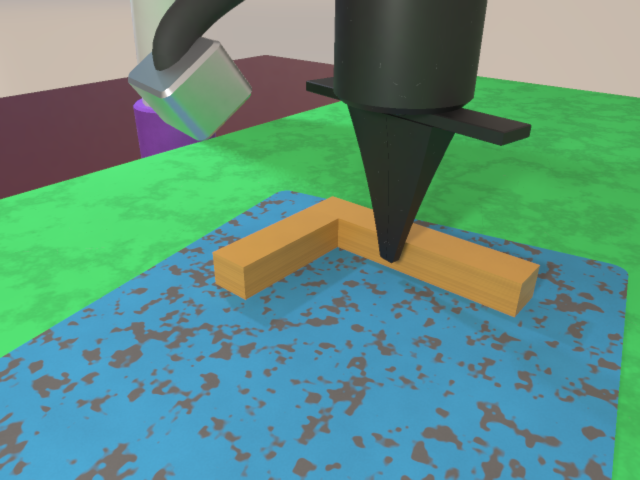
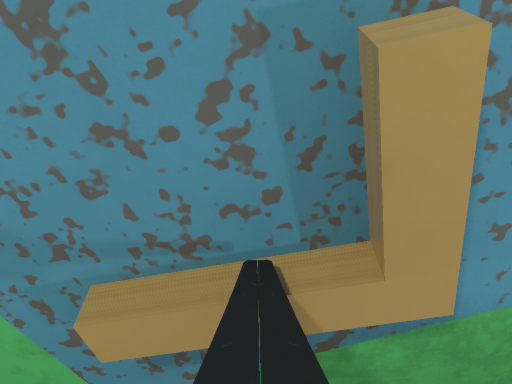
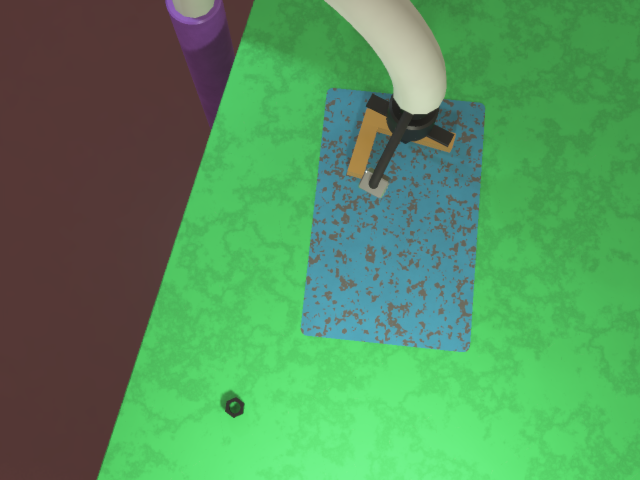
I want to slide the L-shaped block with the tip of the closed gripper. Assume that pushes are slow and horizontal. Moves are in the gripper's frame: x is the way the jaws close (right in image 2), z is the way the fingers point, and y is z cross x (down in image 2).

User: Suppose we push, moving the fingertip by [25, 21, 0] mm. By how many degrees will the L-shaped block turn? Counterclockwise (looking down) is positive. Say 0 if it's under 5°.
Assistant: 16

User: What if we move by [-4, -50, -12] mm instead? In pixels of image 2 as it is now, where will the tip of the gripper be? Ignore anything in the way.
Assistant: [242, 168]
